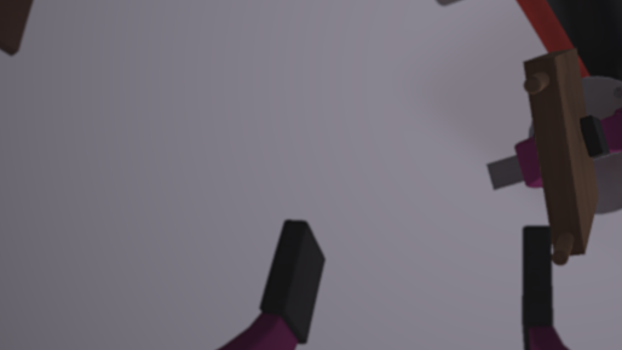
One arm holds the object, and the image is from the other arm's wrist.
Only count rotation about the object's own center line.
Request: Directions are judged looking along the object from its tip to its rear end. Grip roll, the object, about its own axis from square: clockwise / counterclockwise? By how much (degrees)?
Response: 10° clockwise

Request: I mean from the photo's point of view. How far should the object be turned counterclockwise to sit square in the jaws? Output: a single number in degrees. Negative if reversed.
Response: +10

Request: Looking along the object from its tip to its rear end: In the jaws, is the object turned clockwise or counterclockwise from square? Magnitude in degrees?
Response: 10° clockwise
